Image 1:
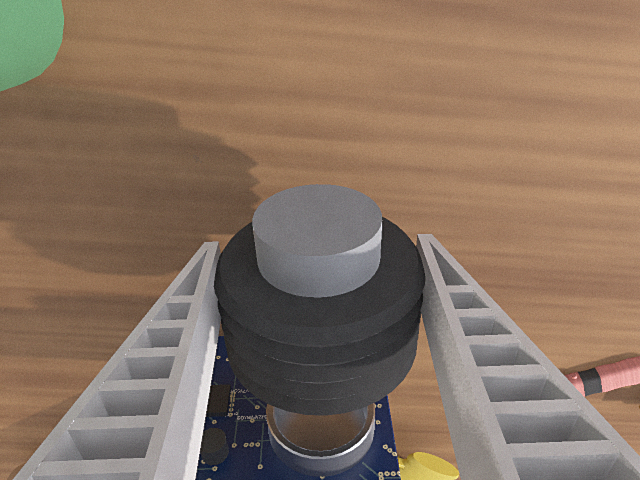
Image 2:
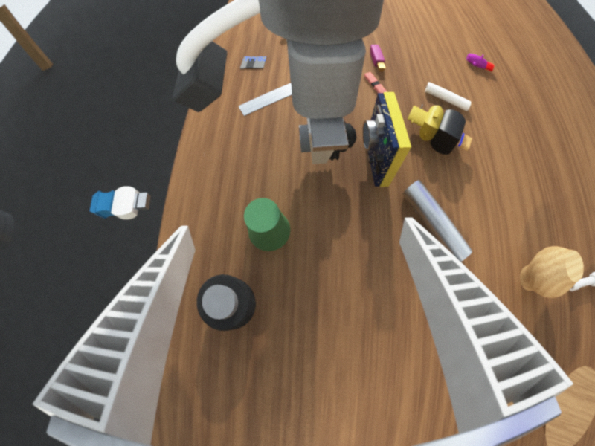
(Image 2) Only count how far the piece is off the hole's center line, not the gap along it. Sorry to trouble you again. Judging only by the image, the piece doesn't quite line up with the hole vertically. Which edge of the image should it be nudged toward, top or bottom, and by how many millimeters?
Bottom, 0.9 mm
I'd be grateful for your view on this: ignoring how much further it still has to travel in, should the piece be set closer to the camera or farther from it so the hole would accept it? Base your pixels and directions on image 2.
closer
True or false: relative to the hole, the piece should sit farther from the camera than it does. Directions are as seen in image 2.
False
